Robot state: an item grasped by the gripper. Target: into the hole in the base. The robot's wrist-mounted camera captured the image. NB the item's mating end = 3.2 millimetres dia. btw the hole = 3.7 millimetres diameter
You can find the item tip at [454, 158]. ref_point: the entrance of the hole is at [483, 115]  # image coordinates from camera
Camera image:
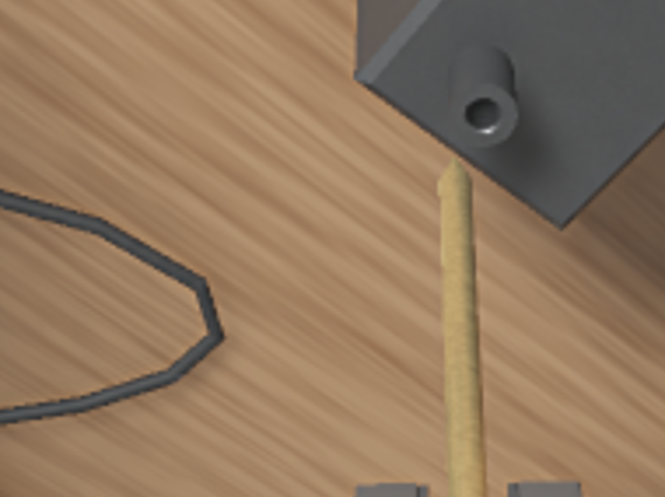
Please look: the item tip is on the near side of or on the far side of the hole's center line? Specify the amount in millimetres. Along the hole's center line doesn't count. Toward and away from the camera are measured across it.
2.0 mm to the near side
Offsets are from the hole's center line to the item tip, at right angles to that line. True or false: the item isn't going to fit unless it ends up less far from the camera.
False
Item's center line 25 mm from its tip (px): [460, 299]
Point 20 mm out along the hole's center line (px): [489, 216]
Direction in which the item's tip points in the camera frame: [-0.03, -0.71, 0.71]
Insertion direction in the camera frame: [-0.03, -0.71, 0.71]
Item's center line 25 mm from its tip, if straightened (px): [460, 299]
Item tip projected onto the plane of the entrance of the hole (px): [452, 100]
